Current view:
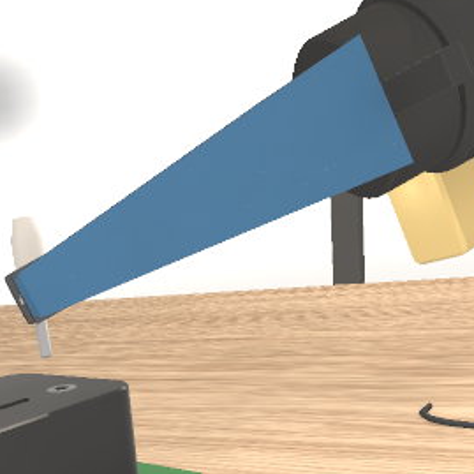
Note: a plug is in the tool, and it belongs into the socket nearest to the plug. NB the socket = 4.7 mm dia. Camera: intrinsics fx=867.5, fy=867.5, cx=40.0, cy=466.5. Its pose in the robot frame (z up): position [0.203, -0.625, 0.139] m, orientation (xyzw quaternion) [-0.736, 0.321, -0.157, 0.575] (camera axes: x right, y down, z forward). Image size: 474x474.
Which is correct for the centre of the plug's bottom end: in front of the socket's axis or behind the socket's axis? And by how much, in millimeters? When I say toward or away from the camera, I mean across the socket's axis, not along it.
Unclear from this view: probably between 8 mm in front and 4 mm behind. A closer look or another angle would help.
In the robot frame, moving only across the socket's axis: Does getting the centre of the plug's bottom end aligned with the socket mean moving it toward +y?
no
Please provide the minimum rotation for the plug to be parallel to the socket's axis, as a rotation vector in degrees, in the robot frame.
[7, -3, 0]
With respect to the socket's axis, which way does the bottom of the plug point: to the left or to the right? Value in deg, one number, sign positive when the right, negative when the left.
2
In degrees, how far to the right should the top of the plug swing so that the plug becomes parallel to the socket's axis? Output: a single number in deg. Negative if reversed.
2
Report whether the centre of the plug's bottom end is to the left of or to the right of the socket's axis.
left
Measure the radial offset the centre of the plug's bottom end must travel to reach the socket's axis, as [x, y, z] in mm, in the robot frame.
[2.9, -1.9, 0.0]
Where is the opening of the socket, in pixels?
x=61, y=388
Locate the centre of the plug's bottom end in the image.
x=46, y=357
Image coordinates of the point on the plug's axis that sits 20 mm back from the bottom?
x=35, y=295
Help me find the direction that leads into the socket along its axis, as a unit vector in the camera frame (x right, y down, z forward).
[0.14, 0.95, 0.29]
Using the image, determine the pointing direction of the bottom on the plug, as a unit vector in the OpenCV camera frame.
[0.17, 0.97, 0.17]
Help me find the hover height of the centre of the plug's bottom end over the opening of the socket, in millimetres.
11
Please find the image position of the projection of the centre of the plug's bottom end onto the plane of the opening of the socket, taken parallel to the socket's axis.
x=51, y=390
